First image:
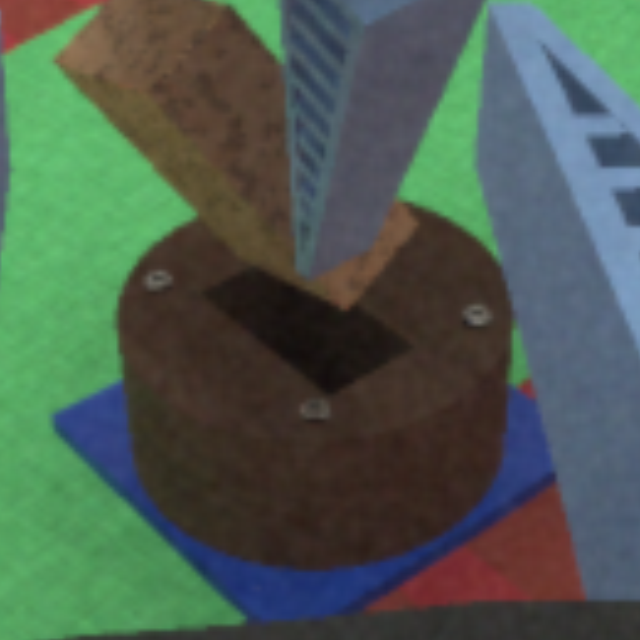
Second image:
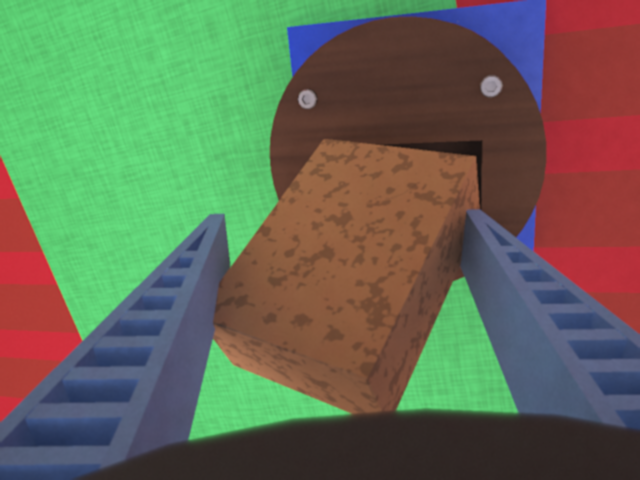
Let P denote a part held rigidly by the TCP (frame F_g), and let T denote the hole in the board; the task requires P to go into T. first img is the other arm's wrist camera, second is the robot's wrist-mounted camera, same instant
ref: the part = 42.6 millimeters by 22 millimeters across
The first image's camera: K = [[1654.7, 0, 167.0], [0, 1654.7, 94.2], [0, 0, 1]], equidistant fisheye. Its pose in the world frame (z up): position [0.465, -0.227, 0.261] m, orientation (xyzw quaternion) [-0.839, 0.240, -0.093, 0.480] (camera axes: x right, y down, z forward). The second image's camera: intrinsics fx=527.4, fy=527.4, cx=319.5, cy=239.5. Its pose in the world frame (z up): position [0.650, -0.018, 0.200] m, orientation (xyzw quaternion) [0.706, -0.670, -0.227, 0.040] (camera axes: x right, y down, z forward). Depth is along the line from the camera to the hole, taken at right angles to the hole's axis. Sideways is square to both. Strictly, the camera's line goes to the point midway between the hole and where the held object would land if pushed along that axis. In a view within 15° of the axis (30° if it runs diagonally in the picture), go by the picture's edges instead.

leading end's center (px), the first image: (325, 242)
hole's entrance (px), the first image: (305, 319)
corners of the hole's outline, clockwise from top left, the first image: (199, 292), (283, 250), (416, 346), (329, 396)
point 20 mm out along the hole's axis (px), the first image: (302, 242)
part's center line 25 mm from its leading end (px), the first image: (253, 162)
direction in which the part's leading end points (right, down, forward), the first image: [0.61, 0.66, 0.43]
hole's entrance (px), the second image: (408, 180)
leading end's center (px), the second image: (401, 177)
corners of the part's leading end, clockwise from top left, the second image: (324, 138), (476, 155), (480, 218), (343, 194)
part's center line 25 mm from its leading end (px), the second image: (362, 244)
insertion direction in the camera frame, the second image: [0.27, -0.36, 0.89]
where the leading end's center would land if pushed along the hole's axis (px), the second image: (408, 162)
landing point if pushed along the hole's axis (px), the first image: (326, 309)
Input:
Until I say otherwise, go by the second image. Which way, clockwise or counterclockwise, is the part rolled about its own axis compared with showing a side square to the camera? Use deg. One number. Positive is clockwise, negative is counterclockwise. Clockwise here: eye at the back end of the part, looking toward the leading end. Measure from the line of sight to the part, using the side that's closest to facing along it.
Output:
-30
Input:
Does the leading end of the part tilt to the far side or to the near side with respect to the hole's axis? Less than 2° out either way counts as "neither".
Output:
near side
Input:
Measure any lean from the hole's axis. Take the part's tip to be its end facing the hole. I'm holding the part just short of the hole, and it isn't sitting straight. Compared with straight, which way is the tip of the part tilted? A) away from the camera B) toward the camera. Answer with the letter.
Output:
B
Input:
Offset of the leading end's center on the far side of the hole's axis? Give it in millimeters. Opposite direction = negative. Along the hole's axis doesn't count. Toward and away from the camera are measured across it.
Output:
-5.1
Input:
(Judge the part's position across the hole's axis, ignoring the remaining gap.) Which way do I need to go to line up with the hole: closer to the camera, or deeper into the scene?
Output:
Deeper into the scene.
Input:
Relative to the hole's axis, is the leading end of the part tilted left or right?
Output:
right
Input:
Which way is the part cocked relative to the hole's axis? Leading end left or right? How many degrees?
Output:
3° right
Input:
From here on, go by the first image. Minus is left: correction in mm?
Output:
-4.5 mm
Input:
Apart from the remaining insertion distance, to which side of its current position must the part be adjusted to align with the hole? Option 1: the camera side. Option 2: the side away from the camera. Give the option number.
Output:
1
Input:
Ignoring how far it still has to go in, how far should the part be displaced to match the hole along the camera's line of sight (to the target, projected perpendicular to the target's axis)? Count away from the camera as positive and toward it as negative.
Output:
-3.1 mm
